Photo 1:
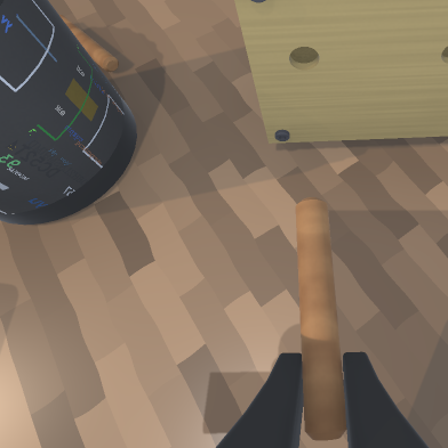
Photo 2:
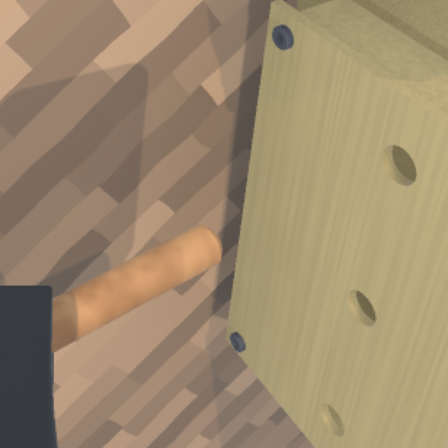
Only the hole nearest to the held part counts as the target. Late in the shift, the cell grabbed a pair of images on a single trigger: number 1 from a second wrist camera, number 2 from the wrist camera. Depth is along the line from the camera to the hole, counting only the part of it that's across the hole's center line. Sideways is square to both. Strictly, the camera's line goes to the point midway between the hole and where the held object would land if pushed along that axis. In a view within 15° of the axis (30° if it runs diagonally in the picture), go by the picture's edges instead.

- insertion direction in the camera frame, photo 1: [-0.04, -0.91, 0.42]
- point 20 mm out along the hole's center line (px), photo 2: [316, 203]
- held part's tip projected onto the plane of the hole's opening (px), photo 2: [390, 160]
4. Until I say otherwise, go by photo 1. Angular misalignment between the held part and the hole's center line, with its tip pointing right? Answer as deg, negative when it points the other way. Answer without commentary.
-1.4
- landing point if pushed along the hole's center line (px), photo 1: [306, 64]
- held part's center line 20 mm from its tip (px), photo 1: [317, 293]
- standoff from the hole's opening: 41 mm
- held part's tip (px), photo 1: [311, 202]
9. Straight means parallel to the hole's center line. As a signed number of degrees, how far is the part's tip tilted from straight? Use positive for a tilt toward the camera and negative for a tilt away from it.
-2.2°
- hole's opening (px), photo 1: [304, 58]
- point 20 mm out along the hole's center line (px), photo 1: [306, 120]
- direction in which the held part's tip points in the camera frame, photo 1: [-0.06, -0.89, 0.45]
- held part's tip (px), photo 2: [213, 241]
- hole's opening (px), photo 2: [399, 165]
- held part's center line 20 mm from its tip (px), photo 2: [113, 294]
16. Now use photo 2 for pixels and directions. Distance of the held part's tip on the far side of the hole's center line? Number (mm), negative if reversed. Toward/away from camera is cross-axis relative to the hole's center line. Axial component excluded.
+2
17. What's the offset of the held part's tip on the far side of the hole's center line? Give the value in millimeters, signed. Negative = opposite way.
+2
